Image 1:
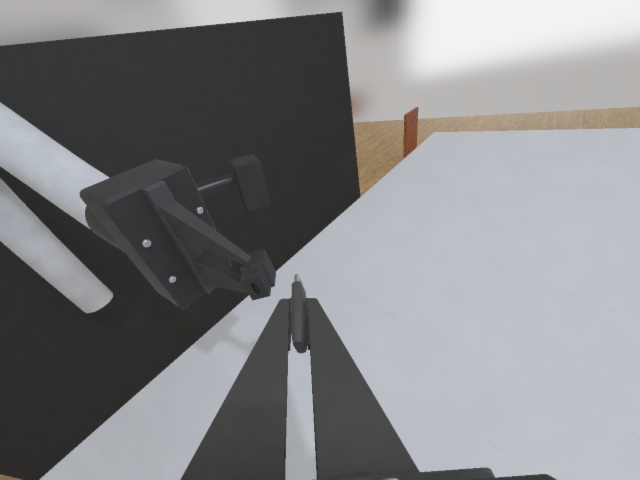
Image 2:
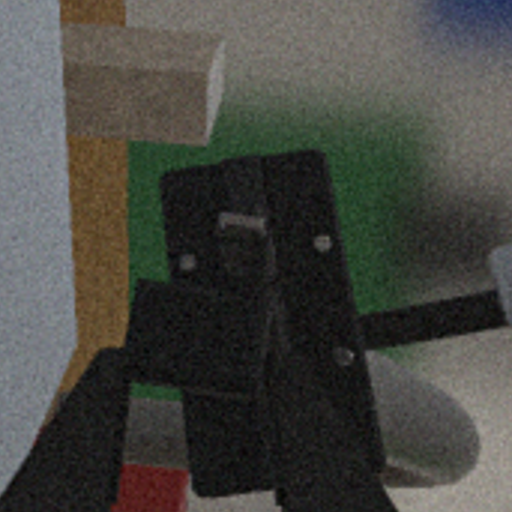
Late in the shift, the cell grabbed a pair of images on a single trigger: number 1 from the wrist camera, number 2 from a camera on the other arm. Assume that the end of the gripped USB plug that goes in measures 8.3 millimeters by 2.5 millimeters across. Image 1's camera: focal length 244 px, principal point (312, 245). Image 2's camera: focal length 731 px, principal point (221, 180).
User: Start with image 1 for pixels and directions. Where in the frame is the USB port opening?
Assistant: (255, 288)
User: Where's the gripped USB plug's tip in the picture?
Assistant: (298, 279)
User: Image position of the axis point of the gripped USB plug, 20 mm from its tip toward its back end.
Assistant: (299, 308)
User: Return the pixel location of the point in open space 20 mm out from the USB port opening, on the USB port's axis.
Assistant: (249, 317)
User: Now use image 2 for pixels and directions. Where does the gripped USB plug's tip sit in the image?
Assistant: (241, 220)
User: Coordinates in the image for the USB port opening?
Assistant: (210, 355)
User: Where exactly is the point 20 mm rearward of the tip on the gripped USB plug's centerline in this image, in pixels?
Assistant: (247, 249)
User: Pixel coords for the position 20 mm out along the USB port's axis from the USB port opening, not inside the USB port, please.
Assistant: (220, 368)
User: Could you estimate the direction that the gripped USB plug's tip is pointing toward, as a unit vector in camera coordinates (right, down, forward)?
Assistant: [-0.09, -0.35, -0.93]
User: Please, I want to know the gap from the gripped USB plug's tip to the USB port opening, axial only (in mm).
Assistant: 2.7
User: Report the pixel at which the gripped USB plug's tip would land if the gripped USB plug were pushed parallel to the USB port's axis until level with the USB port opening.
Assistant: (240, 216)
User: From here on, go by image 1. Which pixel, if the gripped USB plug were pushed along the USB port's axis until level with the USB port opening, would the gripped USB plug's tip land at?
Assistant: (298, 275)
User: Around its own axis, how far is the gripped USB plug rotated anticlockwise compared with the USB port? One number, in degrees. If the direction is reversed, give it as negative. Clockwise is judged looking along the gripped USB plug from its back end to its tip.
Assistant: 2
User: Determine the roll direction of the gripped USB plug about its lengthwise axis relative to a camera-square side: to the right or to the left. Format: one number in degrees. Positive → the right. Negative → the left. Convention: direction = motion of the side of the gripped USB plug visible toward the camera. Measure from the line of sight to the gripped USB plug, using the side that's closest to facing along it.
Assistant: -19
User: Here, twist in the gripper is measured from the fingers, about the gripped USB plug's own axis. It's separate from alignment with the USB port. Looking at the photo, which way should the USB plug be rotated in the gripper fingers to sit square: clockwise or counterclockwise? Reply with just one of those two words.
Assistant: clockwise
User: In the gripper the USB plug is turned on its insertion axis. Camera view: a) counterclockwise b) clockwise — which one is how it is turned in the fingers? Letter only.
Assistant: a
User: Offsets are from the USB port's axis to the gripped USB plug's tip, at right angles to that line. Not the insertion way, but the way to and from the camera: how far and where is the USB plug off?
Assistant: 11.5 mm too close to the camera
